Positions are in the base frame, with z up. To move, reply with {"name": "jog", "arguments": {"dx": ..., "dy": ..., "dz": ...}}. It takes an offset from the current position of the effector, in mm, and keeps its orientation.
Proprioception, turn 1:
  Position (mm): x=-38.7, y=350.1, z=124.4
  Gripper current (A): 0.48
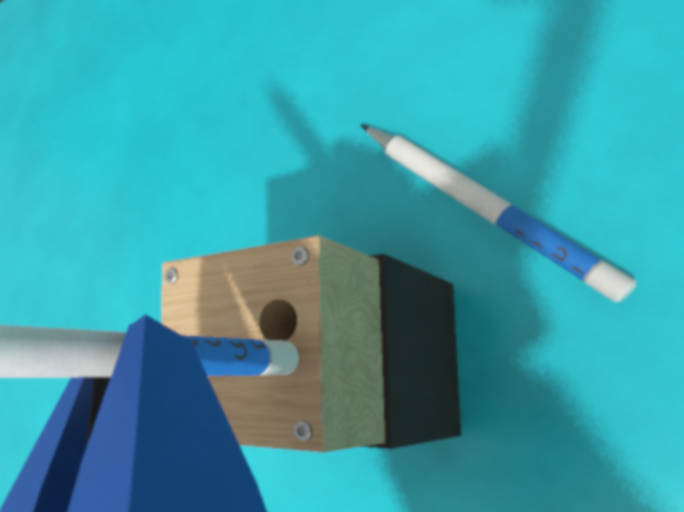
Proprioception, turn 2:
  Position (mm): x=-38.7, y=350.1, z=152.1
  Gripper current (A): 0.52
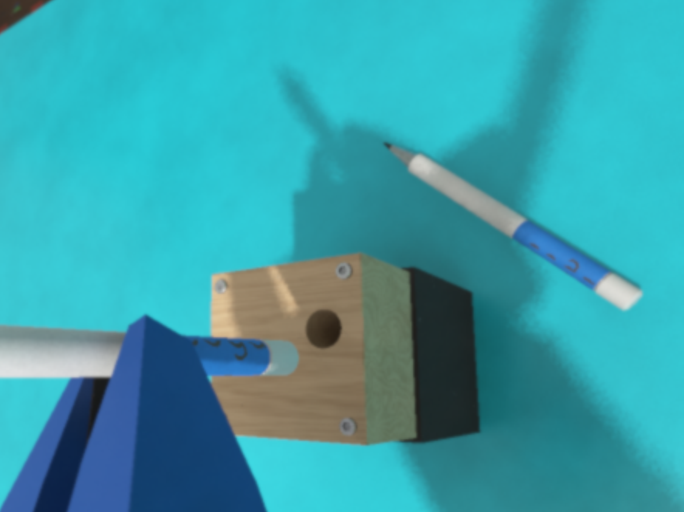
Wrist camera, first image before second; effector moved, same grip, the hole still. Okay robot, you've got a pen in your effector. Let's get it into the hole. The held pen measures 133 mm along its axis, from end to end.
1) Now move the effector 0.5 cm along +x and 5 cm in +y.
{"name": "jog", "arguments": {"dx": 5.0, "dy": 50.0, "dz": 0.0}}
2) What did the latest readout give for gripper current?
0.52 A
